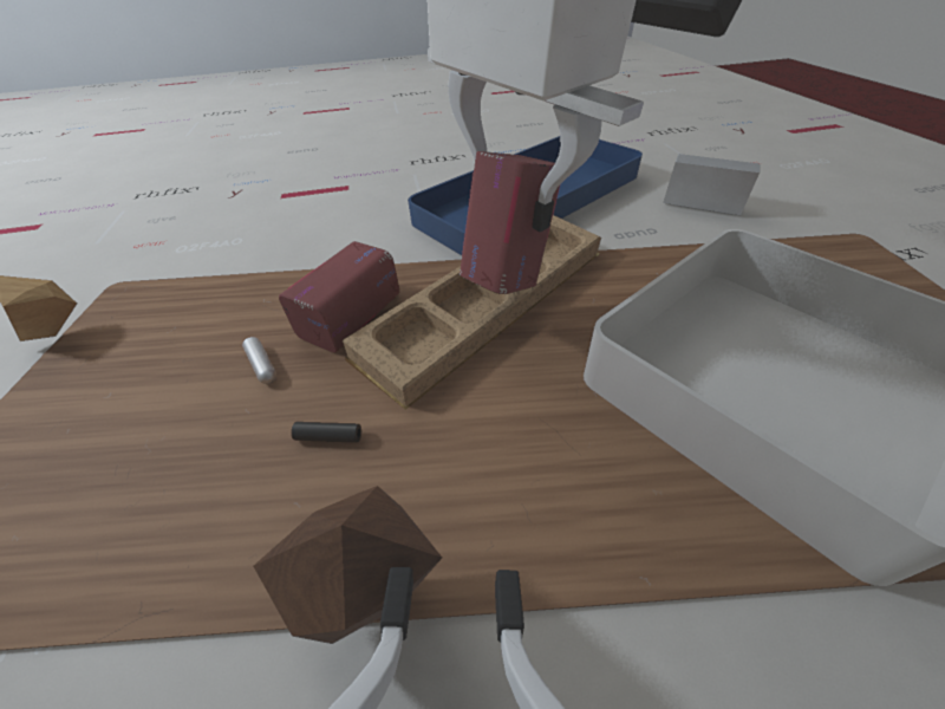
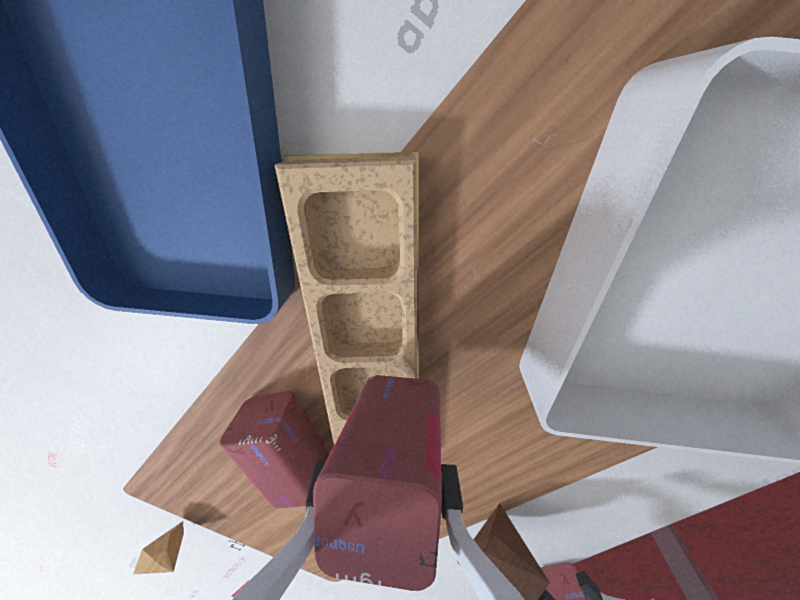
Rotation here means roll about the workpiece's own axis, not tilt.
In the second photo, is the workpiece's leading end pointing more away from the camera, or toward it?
Away
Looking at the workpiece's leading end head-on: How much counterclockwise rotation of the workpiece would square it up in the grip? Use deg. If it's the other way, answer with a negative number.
0
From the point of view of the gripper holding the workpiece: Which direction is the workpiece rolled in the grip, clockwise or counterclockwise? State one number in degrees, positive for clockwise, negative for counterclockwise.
0
